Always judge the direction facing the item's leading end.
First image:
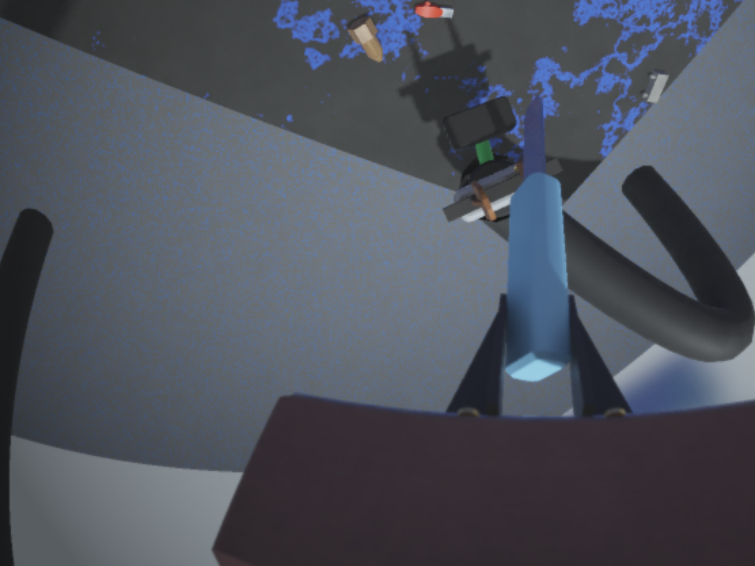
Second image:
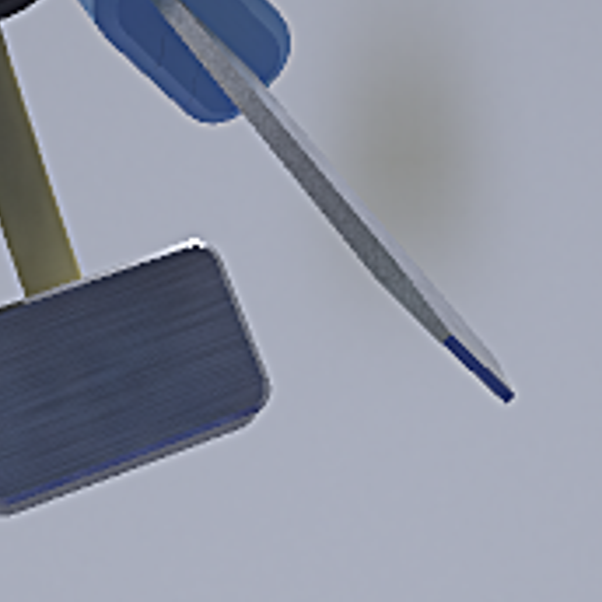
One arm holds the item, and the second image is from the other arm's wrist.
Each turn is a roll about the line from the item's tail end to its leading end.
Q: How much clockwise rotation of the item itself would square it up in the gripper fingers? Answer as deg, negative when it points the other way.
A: +29.9
